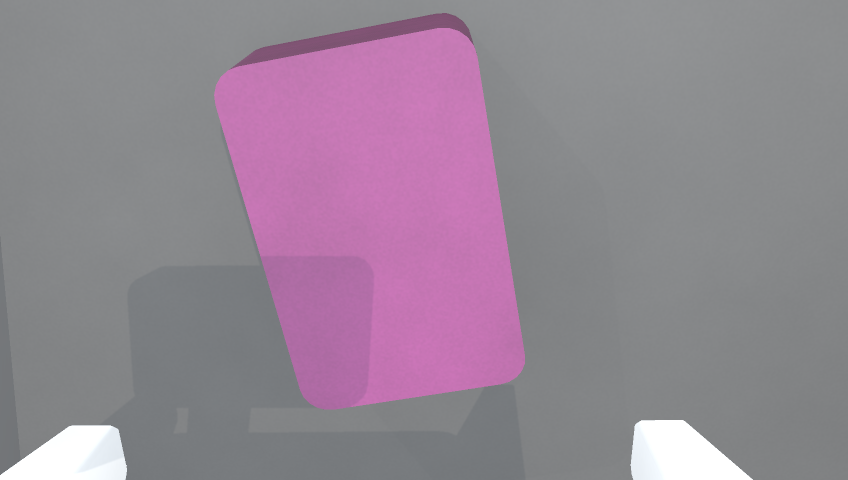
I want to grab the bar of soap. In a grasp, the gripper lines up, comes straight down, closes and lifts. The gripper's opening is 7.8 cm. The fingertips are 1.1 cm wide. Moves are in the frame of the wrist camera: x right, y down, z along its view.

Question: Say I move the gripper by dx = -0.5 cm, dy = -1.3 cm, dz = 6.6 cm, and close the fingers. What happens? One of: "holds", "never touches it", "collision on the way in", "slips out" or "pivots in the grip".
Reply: holds

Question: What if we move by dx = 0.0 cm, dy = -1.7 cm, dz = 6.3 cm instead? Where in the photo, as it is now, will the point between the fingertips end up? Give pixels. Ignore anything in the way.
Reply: (392, 301)

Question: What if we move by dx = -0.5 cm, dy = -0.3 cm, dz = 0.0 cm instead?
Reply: (341, 428)

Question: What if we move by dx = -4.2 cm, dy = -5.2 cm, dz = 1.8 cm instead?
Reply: (144, 125)

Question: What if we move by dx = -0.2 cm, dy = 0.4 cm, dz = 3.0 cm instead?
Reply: (375, 426)

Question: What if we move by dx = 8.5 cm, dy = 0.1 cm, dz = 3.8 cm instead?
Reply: (810, 402)
